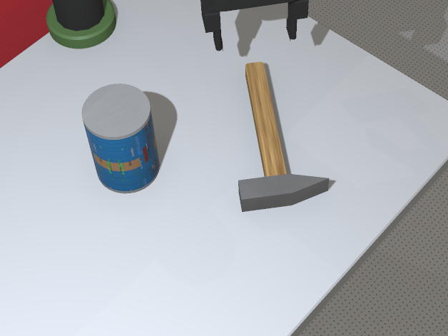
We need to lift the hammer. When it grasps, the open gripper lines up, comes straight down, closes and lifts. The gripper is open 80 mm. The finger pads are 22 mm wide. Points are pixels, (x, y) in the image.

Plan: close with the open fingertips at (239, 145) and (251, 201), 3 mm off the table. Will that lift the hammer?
No.
